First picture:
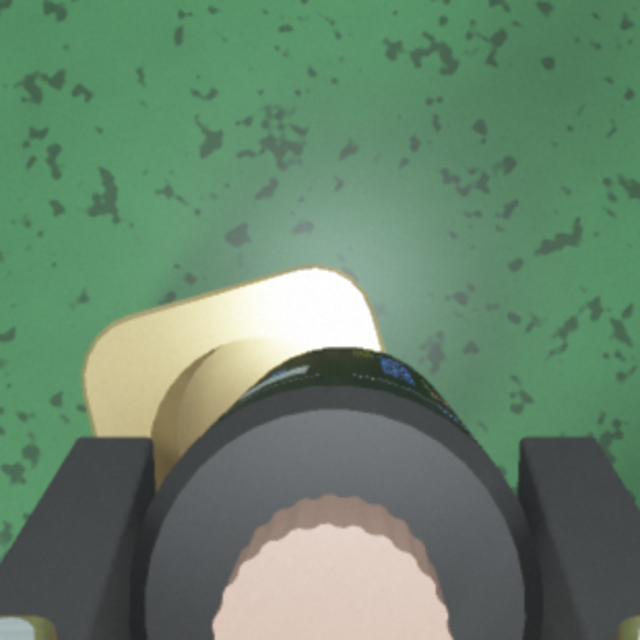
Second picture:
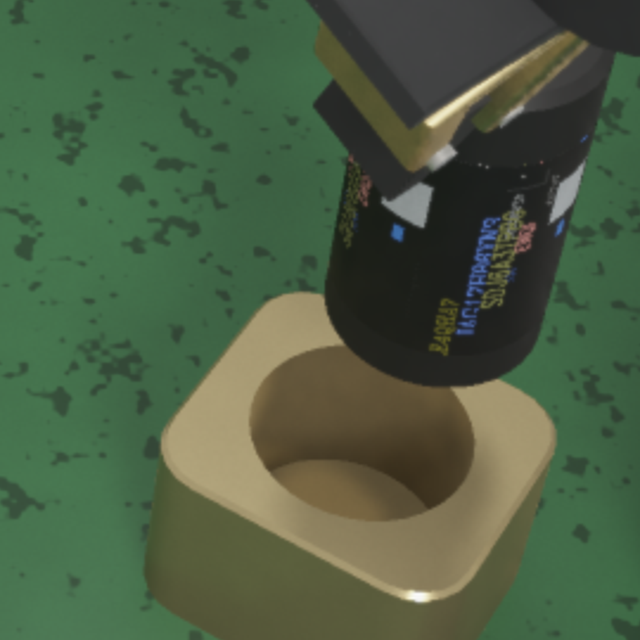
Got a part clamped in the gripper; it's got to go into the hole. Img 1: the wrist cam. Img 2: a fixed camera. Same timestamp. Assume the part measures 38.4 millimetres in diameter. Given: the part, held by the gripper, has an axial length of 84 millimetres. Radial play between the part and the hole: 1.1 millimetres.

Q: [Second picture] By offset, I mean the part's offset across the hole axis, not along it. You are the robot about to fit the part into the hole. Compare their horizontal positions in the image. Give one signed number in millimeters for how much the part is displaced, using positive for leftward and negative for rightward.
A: -7 mm
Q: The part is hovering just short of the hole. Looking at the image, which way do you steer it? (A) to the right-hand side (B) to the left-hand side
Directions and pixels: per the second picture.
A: B
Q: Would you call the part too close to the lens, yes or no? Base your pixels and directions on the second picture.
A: No
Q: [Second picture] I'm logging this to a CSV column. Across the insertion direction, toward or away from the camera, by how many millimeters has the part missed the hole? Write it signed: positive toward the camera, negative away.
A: -12
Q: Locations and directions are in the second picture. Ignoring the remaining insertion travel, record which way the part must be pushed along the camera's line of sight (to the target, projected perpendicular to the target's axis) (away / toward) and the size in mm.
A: Toward, 12 mm
